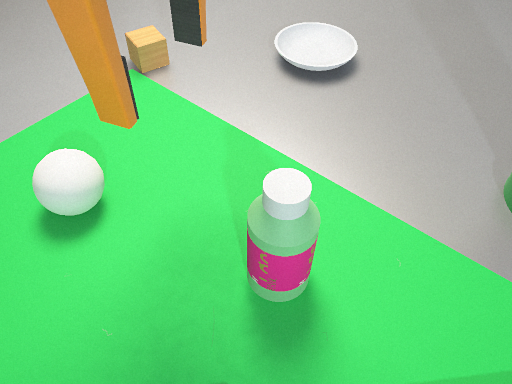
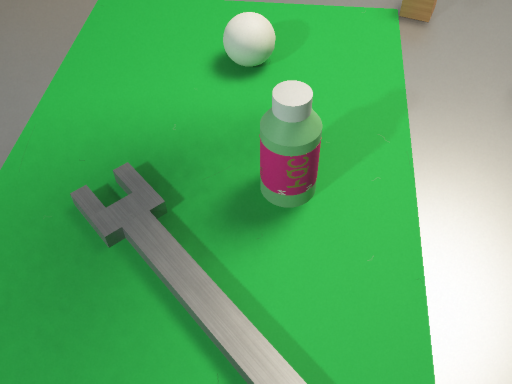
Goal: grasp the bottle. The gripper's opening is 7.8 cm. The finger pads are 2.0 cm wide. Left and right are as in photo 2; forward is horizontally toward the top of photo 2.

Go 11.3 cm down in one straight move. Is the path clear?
Yes.
